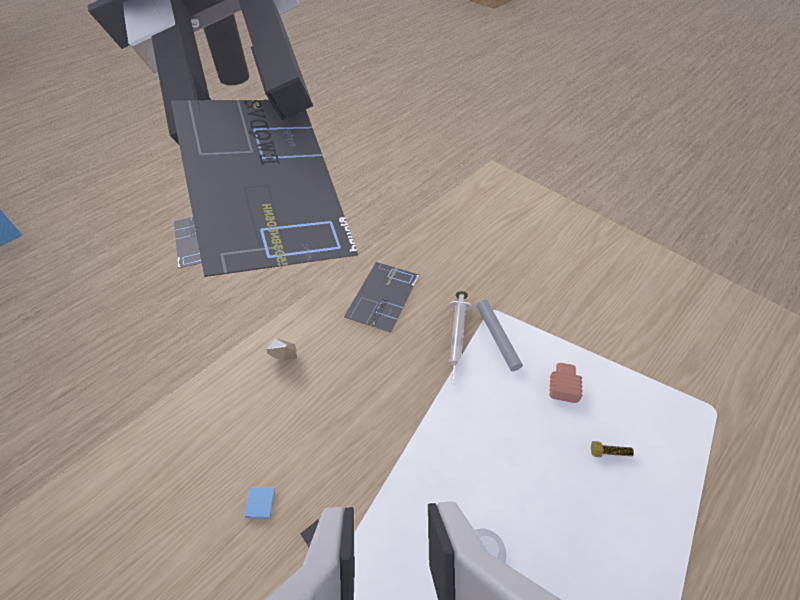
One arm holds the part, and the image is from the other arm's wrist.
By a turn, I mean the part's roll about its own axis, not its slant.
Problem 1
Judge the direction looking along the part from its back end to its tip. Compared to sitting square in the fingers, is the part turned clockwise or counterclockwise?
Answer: Counterclockwise
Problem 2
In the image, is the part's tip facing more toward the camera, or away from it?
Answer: Toward
